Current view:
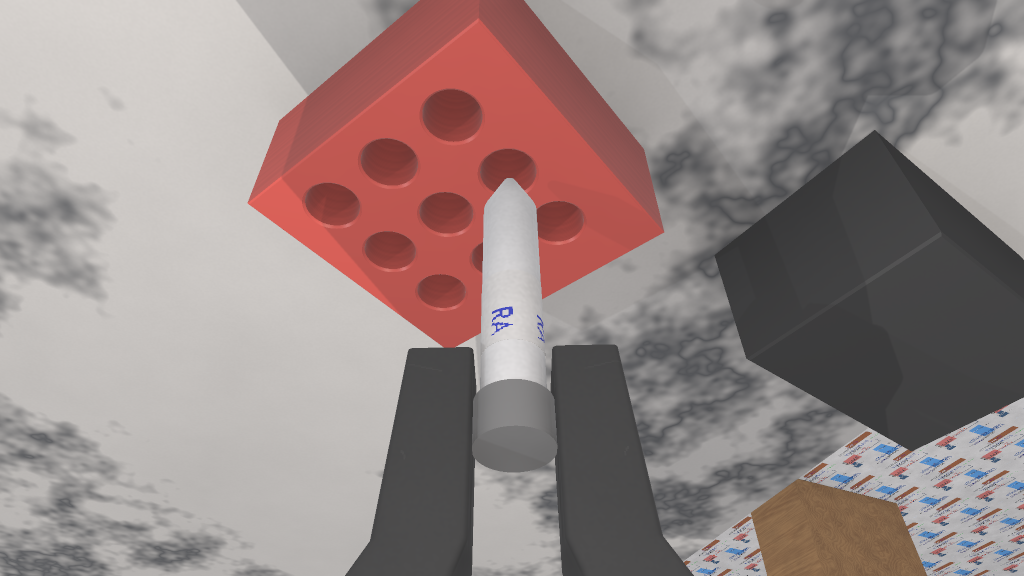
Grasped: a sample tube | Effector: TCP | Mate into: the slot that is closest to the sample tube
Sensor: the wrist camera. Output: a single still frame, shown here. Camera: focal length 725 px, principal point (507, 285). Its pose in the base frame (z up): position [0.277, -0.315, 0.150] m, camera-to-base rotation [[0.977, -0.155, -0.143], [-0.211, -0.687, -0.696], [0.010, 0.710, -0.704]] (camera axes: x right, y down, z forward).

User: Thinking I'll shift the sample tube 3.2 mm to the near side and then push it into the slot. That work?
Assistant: No. That move goes the wrong way. Shift the sample tube 3.2 mm to the far side. Then slide it straight in.
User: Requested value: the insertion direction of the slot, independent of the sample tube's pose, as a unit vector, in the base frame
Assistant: [0.00, 0.00, -1.00]
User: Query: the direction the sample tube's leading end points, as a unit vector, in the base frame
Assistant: [0.00, 0.00, -1.00]
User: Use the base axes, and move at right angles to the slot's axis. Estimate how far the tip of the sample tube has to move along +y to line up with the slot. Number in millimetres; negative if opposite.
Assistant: -3.1
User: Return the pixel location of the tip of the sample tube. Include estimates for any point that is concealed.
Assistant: (509, 182)
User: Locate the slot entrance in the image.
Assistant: (508, 174)
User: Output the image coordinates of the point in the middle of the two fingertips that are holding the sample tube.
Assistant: (513, 370)
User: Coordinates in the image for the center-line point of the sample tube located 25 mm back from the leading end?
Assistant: (511, 274)
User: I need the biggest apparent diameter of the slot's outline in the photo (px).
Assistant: 56 px
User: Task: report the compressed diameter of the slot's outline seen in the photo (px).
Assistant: 46 px
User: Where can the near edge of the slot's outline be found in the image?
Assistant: (507, 150)
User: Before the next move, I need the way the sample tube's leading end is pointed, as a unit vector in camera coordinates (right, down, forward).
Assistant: [-0.01, -0.71, 0.70]
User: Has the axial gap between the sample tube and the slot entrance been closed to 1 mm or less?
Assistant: no
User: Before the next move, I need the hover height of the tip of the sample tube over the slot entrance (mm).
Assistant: 7.2 mm
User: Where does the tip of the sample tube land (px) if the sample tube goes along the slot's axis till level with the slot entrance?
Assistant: (509, 160)
